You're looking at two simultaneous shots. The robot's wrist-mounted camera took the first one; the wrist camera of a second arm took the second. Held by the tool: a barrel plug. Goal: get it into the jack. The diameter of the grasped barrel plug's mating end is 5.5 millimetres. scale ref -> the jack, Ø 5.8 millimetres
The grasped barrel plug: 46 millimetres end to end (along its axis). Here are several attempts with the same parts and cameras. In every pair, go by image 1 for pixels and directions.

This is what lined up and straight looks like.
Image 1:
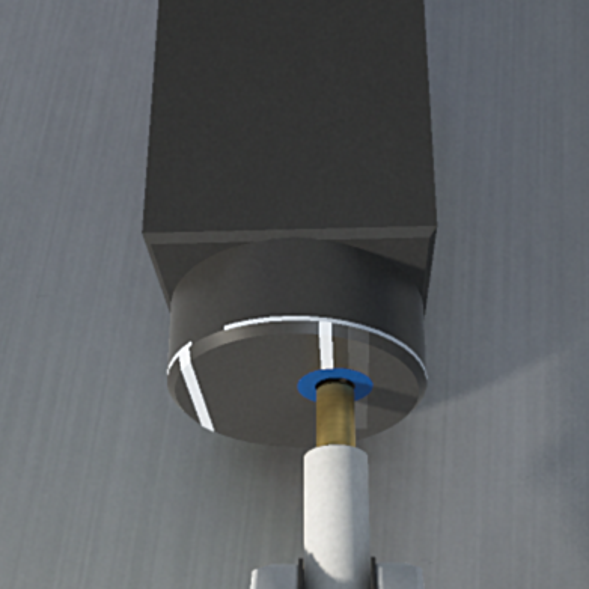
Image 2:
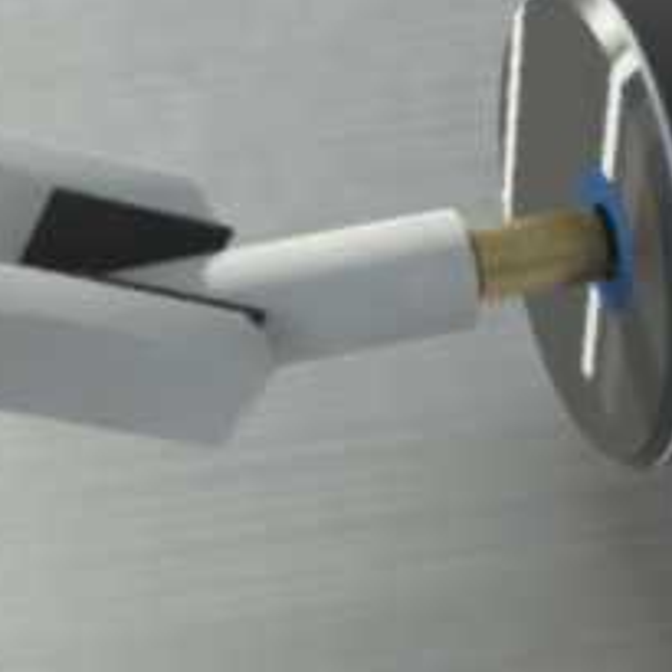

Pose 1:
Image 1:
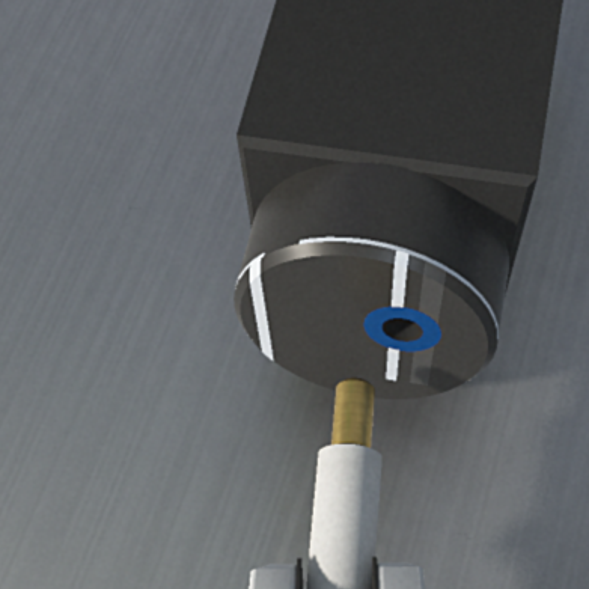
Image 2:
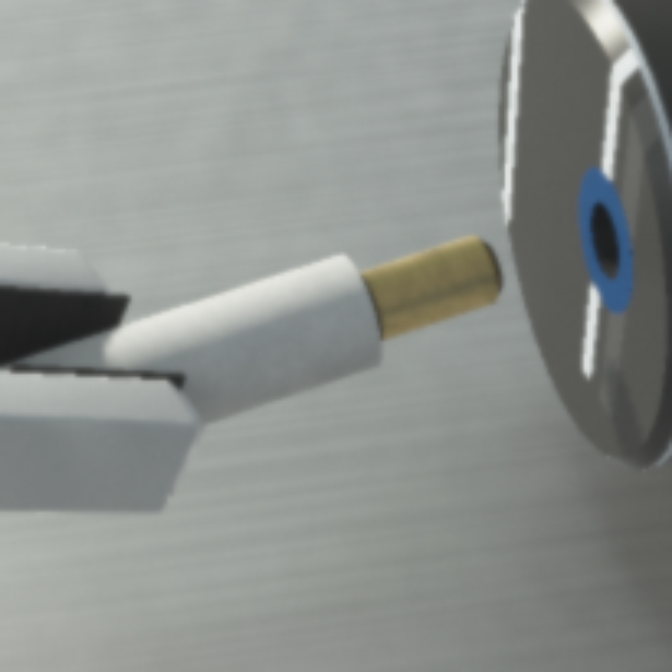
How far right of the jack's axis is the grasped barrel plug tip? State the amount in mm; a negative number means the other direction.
-4.9

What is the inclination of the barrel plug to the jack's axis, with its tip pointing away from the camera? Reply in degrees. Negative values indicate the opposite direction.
-3

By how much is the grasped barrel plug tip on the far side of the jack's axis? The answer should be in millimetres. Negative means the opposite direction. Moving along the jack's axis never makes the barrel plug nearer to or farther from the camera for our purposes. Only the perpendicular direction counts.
5.4
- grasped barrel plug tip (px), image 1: (356, 383)
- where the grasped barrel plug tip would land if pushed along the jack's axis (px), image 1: (364, 343)
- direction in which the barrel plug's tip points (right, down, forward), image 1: [0.08, -0.96, 0.28]

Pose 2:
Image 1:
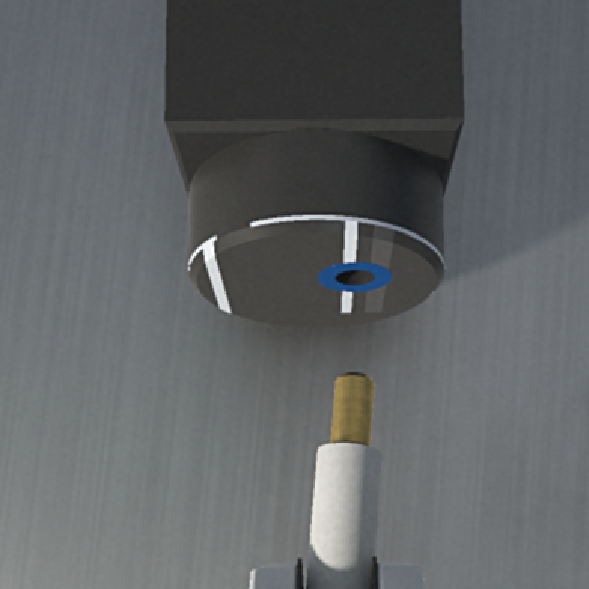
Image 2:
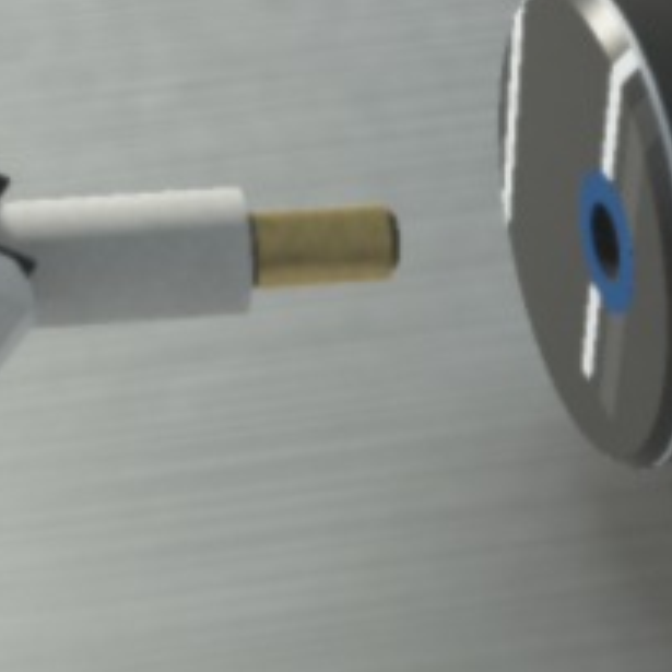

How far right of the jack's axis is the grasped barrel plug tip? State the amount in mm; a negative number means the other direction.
-0.1

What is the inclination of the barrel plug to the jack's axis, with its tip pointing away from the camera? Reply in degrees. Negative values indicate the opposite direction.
5

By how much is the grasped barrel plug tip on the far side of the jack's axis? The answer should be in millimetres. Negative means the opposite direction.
-3.7
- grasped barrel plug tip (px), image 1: (355, 377)
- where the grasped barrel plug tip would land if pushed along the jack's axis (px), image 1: (354, 267)
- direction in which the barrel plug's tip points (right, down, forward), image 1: [0.08, -0.98, 0.21]

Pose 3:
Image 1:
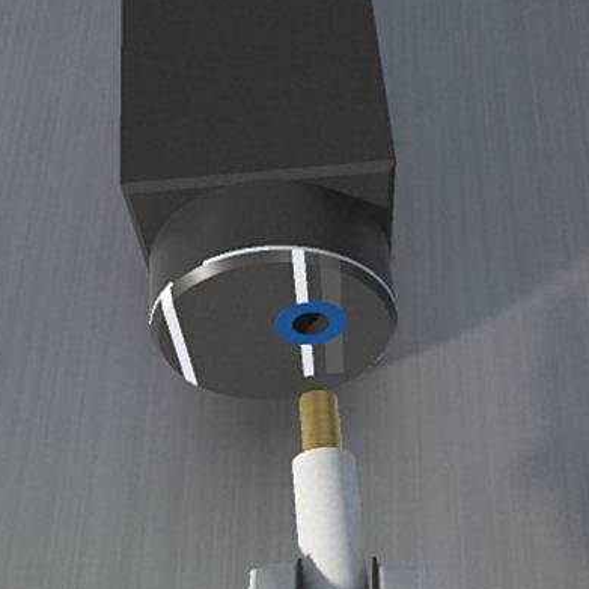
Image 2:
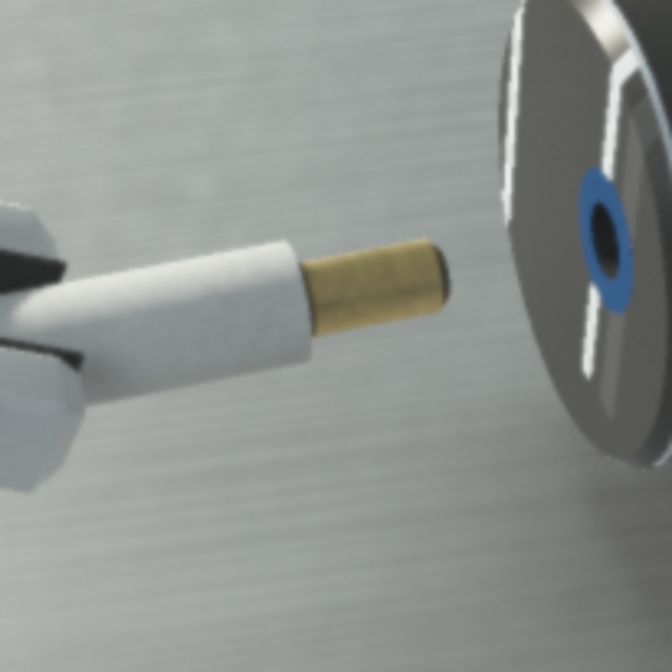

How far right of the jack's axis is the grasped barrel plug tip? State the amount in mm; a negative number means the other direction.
0.0

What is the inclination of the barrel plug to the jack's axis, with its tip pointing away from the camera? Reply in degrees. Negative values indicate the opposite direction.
0

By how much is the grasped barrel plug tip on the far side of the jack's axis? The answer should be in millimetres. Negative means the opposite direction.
0.1
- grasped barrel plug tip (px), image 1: (317, 395)
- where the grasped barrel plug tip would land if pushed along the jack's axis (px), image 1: (311, 324)
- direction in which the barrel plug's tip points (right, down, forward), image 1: [-0.08, -0.92, 0.39]

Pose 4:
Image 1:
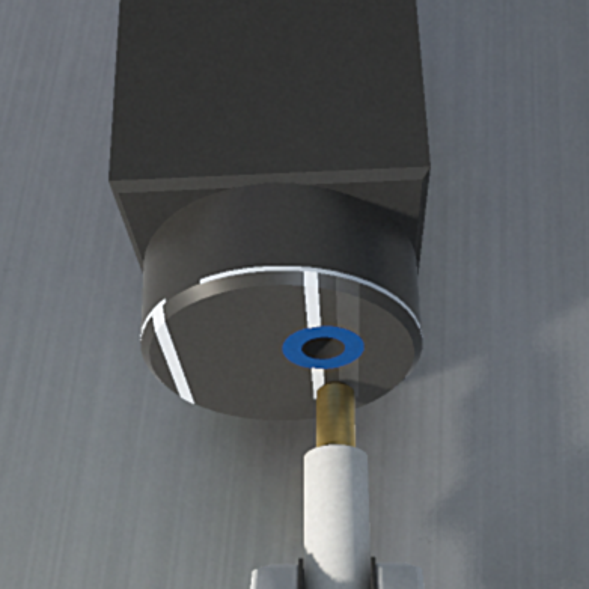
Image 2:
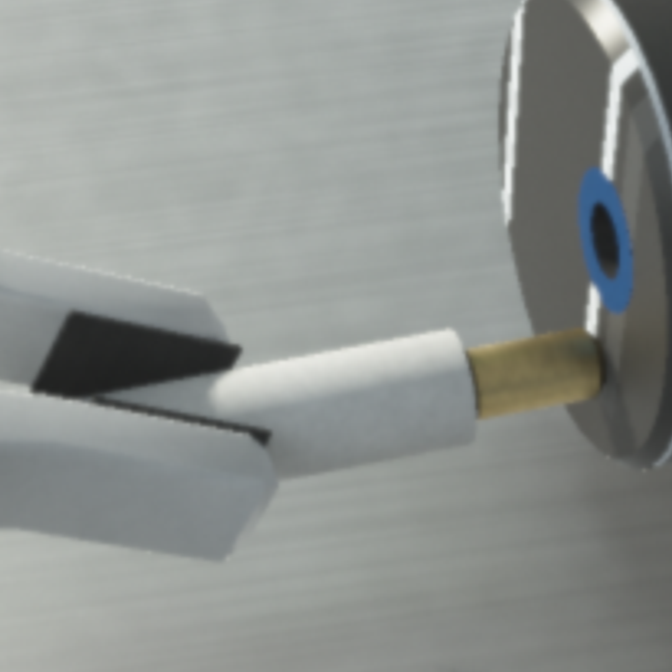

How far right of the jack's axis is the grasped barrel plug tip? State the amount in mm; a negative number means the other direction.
1.4

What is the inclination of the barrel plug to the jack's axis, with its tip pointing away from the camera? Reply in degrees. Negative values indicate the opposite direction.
0

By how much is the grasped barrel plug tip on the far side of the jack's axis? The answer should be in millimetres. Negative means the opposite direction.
10.6
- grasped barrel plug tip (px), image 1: (335, 387)
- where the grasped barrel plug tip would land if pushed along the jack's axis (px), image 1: (335, 386)
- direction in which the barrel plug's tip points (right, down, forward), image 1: [-0.01, -0.94, 0.33]
